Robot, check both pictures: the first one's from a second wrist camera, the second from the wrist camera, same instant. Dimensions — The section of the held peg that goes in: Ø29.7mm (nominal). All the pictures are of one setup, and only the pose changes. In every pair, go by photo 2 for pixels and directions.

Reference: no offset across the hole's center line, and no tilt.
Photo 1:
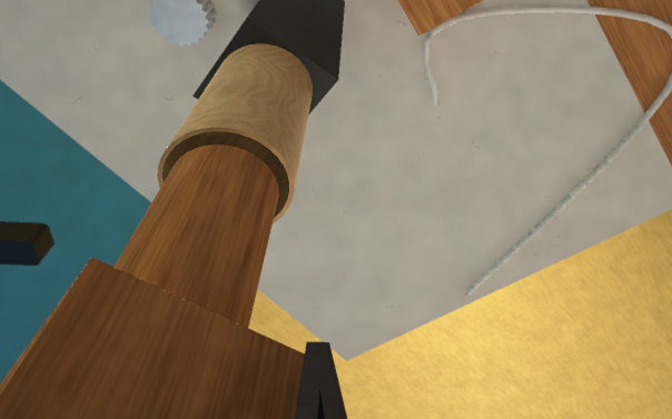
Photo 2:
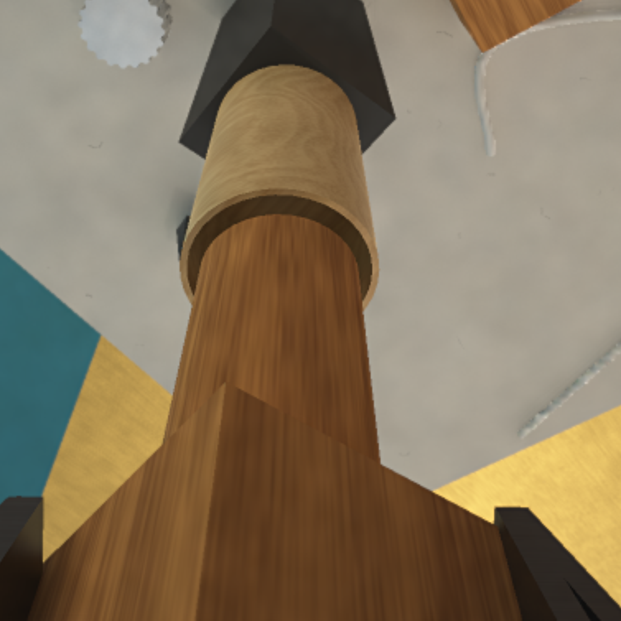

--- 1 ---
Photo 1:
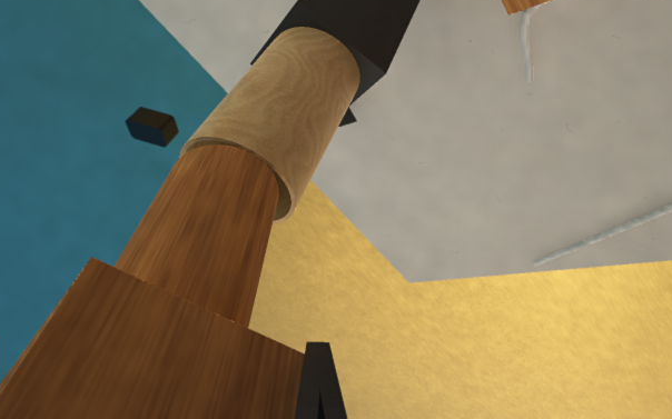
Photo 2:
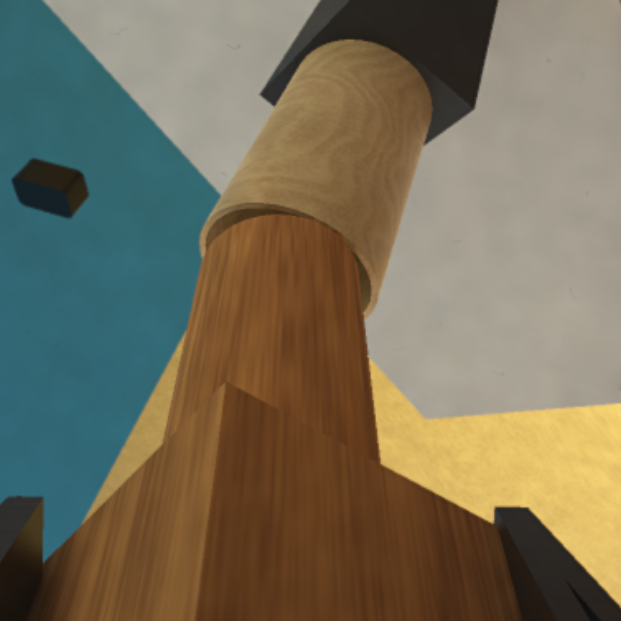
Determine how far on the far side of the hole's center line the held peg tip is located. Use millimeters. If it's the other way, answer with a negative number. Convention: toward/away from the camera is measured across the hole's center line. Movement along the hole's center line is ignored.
-5.5
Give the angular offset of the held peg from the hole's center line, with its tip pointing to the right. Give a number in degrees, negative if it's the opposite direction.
-13.8
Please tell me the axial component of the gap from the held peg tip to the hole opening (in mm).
5.2

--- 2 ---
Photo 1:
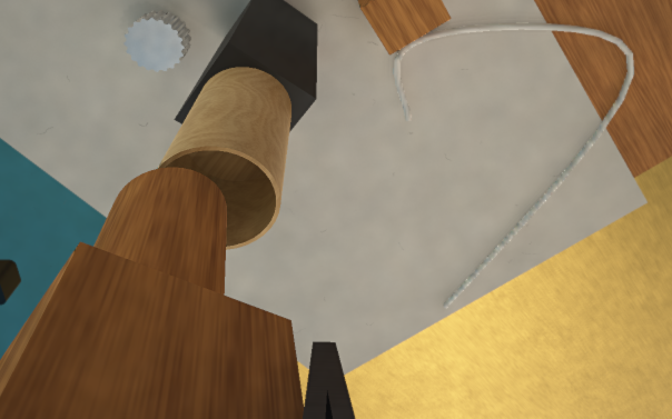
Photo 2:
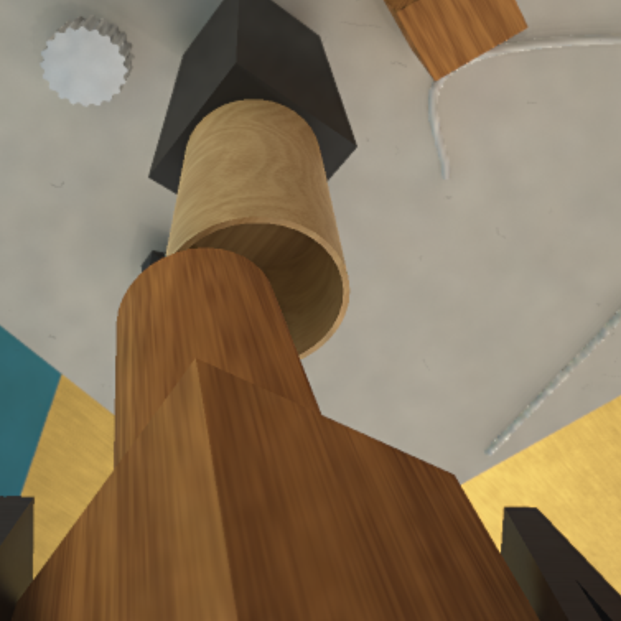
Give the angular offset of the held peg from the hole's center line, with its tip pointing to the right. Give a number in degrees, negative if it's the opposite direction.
-9.4
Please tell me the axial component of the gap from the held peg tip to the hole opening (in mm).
4.6

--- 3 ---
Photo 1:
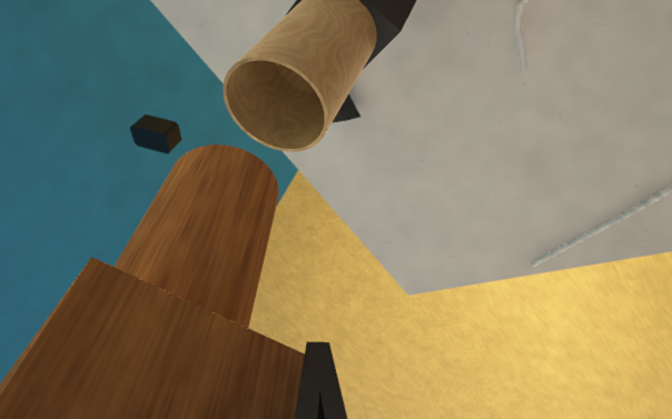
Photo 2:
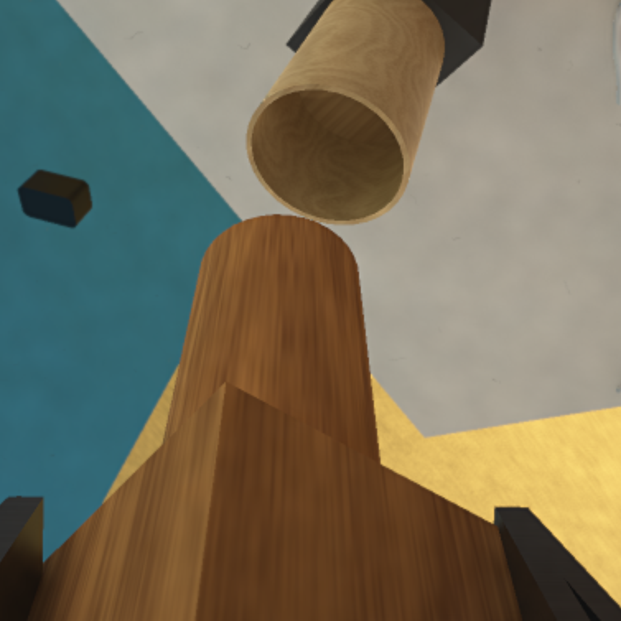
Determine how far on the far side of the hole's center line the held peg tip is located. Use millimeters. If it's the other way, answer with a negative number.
4.9
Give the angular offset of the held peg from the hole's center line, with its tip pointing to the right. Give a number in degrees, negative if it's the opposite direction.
-14.0
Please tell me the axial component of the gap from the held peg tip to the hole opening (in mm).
31.5

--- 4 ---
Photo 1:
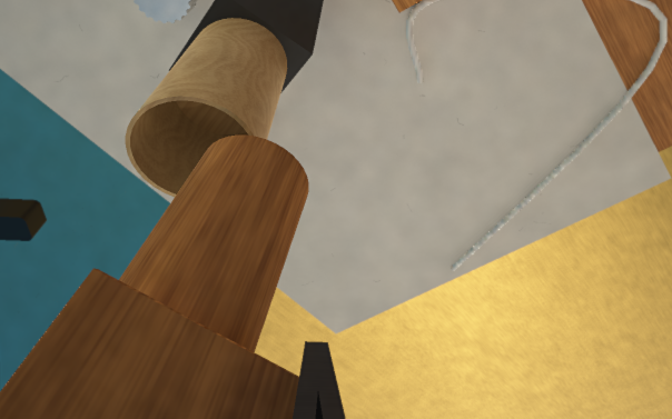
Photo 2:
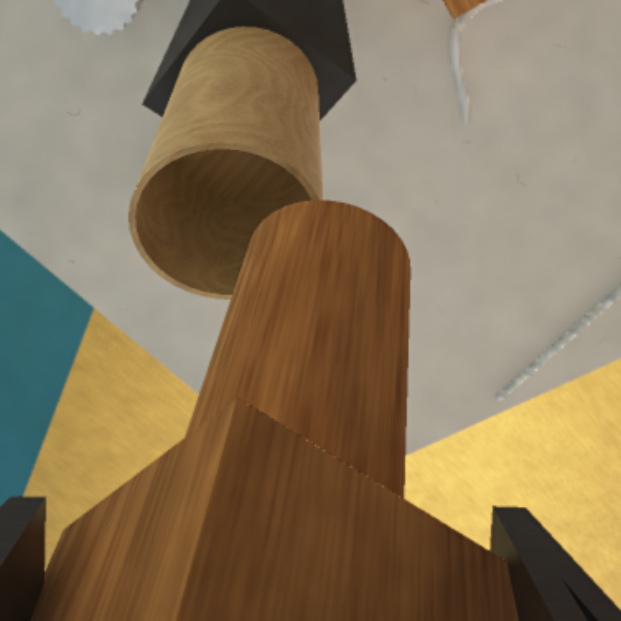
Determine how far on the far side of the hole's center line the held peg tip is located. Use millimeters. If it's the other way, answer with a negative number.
0.1
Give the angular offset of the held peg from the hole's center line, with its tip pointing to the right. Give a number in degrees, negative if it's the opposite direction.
8.8
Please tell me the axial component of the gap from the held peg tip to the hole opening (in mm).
8.1

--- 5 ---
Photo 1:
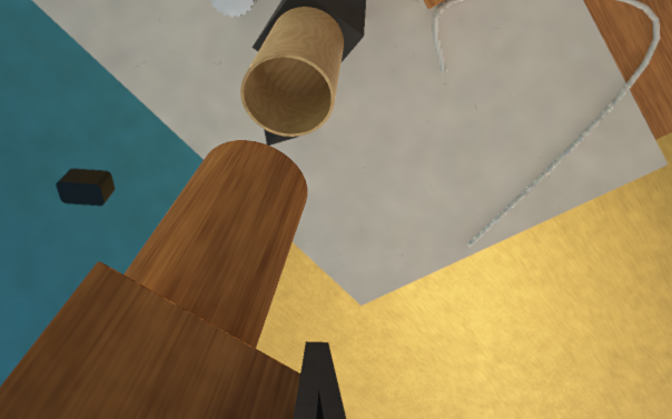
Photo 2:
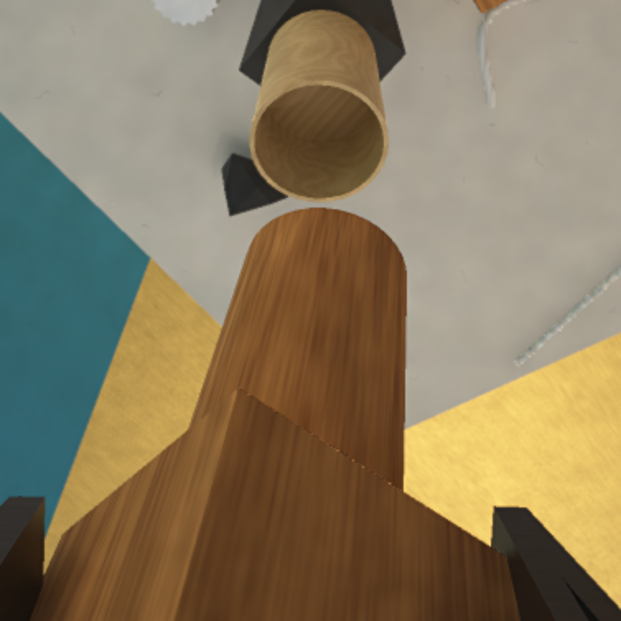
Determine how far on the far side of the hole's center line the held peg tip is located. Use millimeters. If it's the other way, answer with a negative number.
-7.0
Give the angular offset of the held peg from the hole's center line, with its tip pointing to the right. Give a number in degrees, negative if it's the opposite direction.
6.2
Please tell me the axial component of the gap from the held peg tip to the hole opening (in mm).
59.8
